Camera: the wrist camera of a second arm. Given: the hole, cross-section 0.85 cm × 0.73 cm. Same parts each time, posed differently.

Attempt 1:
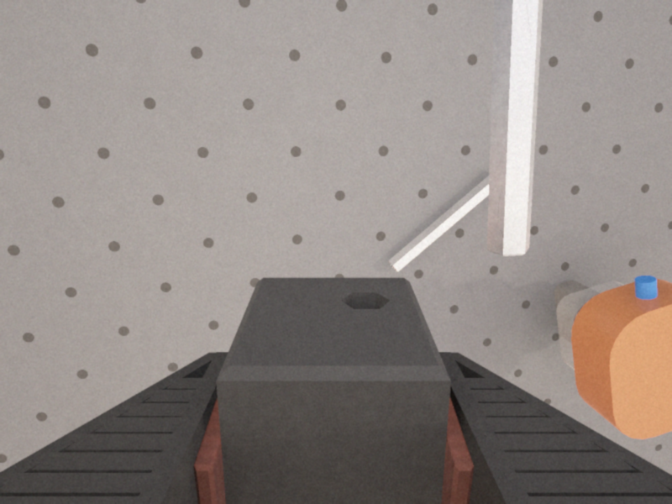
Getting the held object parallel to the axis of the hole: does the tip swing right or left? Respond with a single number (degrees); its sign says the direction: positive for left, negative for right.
3
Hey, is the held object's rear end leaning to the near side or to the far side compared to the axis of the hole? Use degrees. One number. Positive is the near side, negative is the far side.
1
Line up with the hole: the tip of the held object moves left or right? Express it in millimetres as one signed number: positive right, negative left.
-24
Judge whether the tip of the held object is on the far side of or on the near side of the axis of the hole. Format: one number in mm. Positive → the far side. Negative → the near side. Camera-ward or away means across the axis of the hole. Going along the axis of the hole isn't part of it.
15
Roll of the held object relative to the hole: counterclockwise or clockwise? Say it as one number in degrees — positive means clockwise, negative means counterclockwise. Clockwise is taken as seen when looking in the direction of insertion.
1
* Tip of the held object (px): [508, 250]
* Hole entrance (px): [365, 300]
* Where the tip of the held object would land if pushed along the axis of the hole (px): [504, 281]
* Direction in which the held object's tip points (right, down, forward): [0.06, 0.95, 0.29]

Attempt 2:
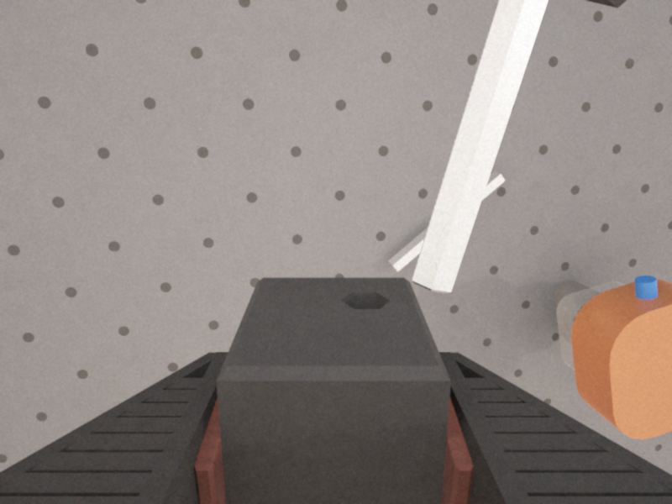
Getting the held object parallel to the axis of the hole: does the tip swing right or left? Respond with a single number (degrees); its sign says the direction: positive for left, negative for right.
-14
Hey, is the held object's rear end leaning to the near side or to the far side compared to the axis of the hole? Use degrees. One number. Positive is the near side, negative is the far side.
-6
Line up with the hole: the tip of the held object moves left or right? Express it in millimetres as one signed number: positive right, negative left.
-11
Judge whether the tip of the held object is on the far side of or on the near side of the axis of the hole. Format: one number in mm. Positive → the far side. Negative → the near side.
3
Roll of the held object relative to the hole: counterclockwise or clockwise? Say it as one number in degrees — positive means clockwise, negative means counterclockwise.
-19
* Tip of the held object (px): [430, 285]
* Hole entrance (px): [365, 300]
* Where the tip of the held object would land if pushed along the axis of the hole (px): [429, 297]
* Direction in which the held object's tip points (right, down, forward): [-0.26, 0.94, 0.22]

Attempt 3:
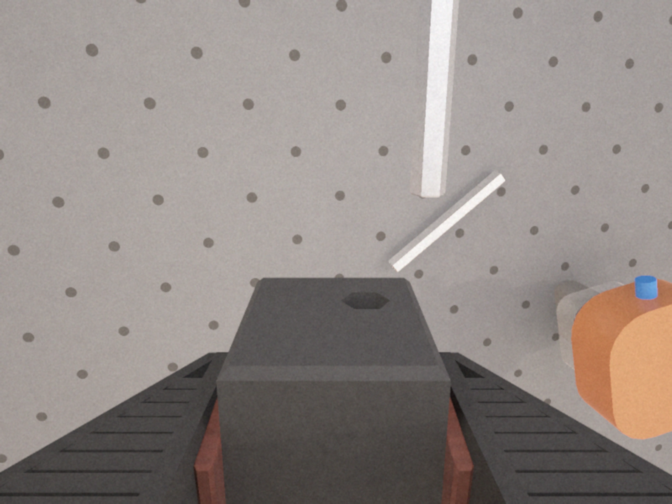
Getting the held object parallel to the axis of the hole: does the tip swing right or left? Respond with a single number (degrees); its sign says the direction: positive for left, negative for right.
0
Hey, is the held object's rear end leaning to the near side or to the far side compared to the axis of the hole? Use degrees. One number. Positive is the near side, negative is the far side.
2
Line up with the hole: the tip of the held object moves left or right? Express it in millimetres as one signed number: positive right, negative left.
-11
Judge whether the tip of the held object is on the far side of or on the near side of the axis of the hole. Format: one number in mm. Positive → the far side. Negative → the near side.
30
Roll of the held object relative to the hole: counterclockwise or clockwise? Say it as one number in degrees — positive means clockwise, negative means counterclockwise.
0
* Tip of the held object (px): [427, 194]
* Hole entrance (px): [365, 300]
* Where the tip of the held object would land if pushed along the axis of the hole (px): [424, 251]
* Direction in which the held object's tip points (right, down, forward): [0.00, 0.95, 0.32]
